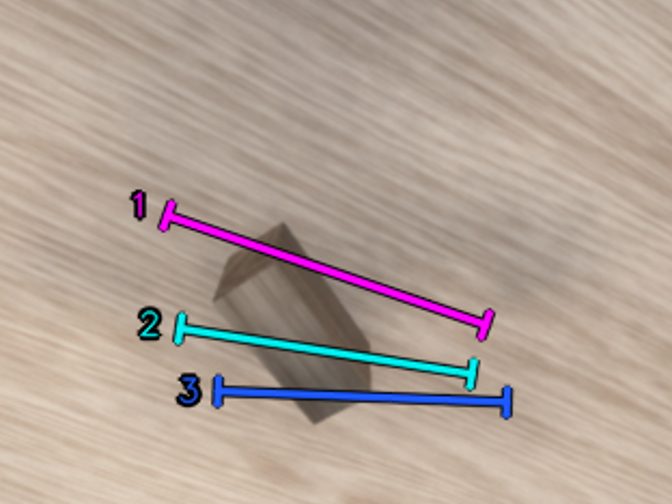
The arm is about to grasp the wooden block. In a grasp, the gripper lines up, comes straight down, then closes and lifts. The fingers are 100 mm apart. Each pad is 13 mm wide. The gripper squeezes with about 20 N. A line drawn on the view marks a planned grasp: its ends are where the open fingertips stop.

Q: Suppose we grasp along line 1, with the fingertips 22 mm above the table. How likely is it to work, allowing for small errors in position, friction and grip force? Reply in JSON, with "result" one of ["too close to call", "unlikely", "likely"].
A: {"result": "unlikely"}
